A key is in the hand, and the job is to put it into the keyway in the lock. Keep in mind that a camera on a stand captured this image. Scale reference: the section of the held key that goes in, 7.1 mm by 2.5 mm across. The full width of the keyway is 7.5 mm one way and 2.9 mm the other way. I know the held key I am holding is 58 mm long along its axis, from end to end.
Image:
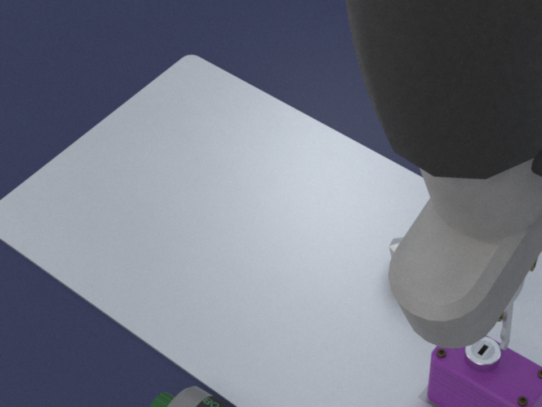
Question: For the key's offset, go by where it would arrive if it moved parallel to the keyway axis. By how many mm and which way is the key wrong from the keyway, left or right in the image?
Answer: 10.6 mm right
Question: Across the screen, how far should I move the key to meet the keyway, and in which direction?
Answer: 10.6 mm to the left
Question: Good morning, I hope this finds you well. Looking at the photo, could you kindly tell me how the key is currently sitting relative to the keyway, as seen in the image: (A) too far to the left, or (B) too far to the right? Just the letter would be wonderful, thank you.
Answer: B
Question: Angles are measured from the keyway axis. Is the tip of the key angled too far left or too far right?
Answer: Too far right
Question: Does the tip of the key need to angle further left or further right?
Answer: Further left
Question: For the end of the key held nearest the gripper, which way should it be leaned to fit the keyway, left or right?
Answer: right
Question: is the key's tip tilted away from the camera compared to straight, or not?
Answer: no
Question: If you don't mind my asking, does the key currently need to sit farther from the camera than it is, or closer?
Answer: farther
